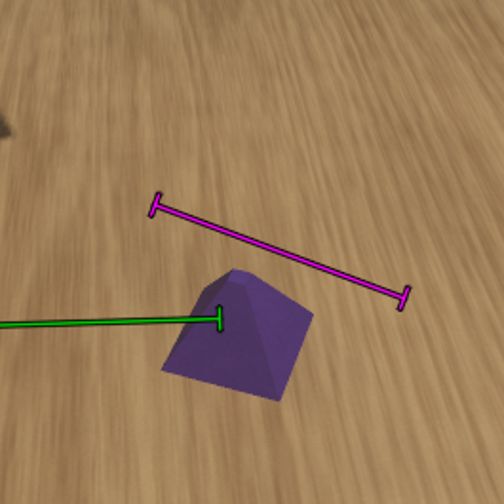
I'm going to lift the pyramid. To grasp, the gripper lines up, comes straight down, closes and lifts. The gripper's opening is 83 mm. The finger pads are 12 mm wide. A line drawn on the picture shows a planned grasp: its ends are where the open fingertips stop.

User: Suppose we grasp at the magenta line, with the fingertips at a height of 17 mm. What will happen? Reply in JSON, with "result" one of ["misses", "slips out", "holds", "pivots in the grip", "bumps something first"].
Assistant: {"result": "misses"}
